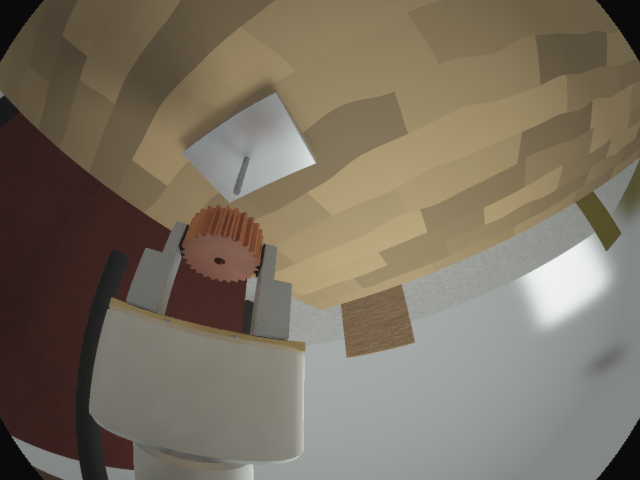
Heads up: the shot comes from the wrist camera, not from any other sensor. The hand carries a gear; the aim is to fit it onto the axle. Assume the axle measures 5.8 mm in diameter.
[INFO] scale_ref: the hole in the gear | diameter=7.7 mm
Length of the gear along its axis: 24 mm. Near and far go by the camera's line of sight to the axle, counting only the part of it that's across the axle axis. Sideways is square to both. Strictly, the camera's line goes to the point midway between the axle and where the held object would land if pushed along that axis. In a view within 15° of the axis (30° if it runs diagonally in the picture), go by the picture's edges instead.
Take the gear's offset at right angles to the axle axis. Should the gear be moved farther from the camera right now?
No

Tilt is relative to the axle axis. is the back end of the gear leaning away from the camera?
no

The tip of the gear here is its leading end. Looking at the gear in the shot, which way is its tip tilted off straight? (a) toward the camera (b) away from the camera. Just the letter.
b

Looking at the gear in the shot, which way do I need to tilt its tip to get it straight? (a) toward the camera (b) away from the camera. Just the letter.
a
